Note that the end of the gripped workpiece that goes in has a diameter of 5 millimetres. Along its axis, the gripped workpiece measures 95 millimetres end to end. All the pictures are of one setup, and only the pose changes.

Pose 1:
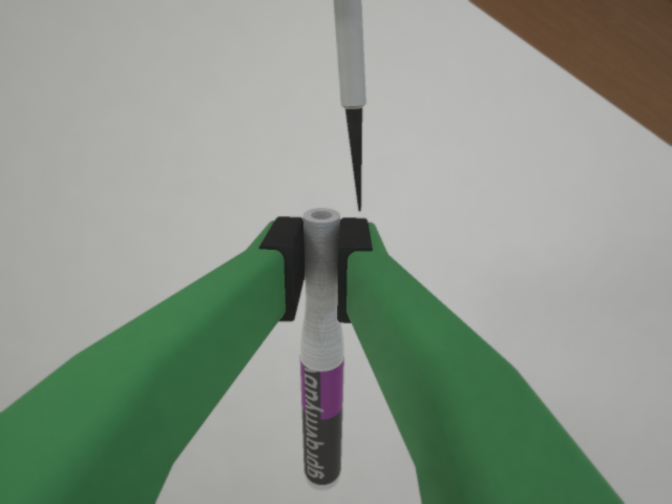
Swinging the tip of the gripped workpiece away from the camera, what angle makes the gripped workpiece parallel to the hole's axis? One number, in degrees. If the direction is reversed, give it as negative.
1

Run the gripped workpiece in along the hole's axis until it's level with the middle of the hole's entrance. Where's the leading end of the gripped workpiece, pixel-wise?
(359, 218)

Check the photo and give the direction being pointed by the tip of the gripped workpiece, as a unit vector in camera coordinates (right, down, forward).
[0.08, 0.89, 0.46]

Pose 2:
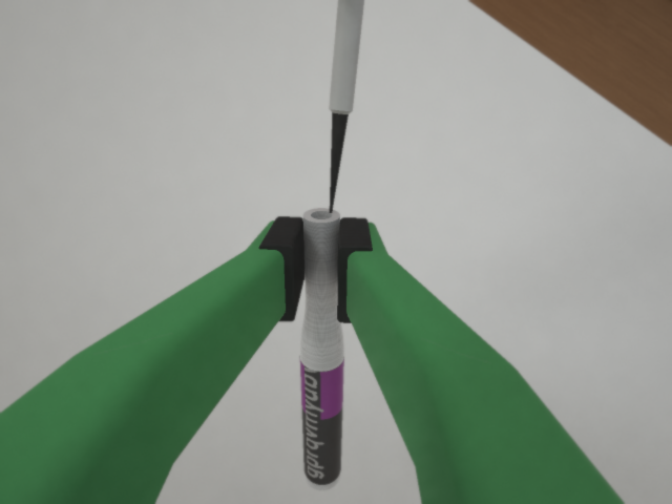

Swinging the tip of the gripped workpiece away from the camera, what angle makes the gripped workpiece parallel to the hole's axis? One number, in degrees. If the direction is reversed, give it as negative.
5

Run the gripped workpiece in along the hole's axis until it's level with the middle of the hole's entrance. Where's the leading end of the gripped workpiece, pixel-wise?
(330, 213)

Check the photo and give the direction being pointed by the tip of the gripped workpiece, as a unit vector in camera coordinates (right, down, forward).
[-0.10, 0.92, 0.39]

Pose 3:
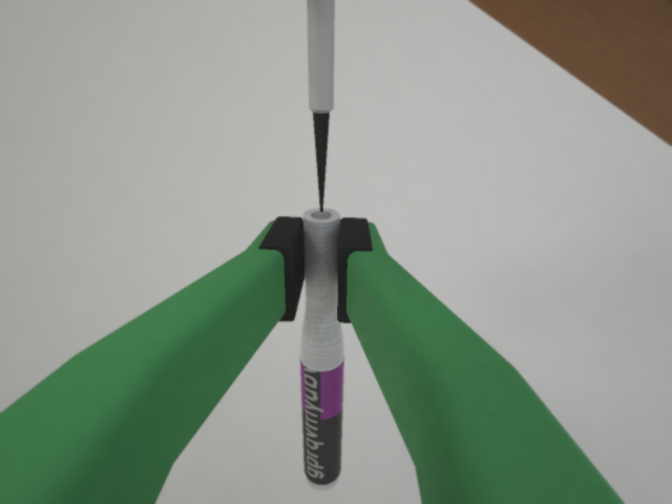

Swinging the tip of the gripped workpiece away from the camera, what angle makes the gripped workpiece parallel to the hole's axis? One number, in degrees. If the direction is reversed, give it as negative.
0

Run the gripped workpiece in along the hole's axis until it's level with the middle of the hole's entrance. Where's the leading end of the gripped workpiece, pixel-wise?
(321, 215)

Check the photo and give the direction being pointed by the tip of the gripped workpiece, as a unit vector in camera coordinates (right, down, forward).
[-0.01, 0.88, 0.48]

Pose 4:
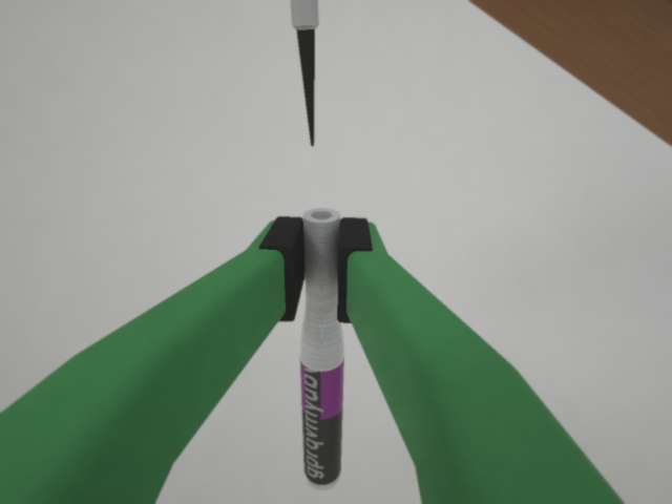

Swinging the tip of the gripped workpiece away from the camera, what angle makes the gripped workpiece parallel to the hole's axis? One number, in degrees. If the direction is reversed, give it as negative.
0

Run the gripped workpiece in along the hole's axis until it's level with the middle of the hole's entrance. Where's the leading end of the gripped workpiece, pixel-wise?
(313, 213)

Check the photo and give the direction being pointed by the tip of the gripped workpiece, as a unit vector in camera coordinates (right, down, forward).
[0.03, 0.88, 0.48]
